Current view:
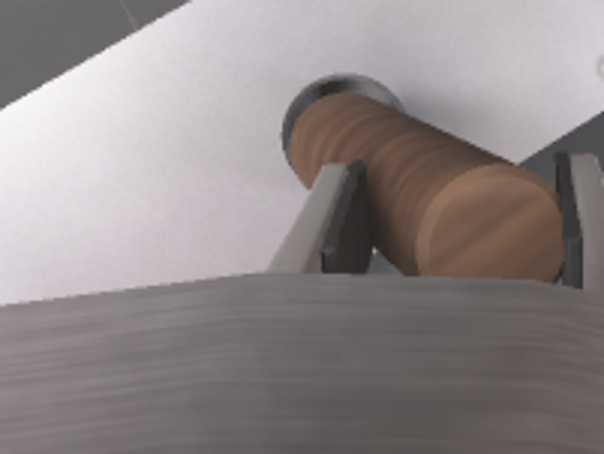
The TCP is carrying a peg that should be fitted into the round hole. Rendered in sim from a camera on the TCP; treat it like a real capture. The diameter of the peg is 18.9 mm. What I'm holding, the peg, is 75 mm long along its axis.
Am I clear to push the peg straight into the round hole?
Not yet. Tilt the peg's tail end 10.8° to the left, pivoting on its tip. Shift the peg 0.5 mm to the right and 1.4 mm toward the top of the picture. Then push it straight in.
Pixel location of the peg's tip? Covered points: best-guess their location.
(344, 146)
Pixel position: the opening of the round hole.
(347, 136)
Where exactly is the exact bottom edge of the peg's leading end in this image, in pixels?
(347, 194)
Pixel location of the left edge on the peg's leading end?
(295, 150)
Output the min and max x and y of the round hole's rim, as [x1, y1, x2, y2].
[288, 79, 404, 191]
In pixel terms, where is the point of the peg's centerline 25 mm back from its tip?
(383, 171)
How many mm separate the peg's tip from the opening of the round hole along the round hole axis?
Unclear from nearly end-on: about 0 to 14 mm. A side view would settle it.
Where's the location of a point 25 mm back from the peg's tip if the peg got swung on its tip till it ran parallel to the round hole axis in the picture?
(351, 175)
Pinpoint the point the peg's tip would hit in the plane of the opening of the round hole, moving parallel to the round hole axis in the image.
(344, 144)
